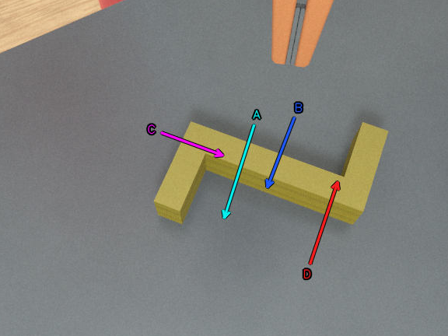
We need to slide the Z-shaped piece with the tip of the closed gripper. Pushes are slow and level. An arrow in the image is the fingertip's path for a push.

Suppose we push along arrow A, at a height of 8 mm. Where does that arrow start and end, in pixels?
From [254, 125] to [224, 217]

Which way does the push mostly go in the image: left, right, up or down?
down

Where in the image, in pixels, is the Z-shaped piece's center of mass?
[272, 173]

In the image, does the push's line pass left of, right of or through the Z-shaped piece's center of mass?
Left of it

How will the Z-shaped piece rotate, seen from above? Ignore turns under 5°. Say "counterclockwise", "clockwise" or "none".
counterclockwise
